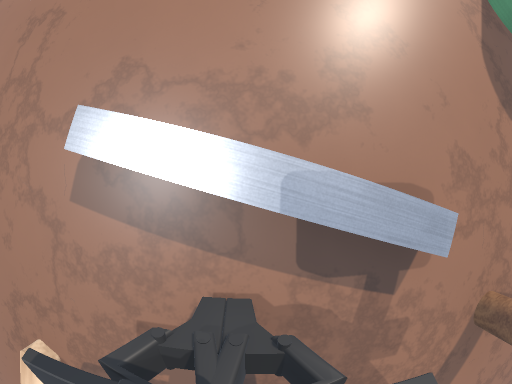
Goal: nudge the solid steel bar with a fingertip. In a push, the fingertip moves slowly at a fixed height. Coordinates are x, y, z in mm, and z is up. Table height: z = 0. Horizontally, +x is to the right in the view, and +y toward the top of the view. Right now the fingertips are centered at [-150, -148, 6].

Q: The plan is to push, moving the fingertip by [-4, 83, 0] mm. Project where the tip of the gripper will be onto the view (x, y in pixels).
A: [217, 100]

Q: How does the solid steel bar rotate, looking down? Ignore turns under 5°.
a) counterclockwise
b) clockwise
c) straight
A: b
